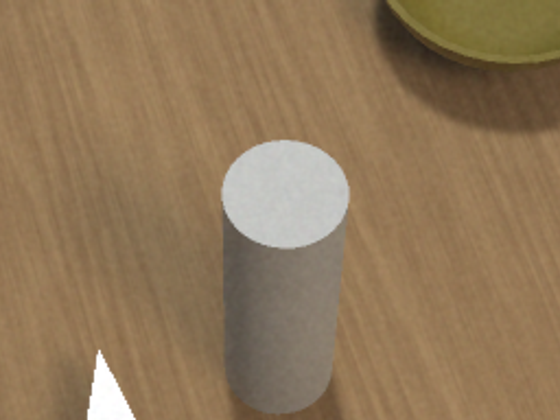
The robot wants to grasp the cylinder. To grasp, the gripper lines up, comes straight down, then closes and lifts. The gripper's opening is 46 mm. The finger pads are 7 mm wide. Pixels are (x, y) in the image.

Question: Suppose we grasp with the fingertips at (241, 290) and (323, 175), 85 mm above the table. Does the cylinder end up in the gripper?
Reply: Yes
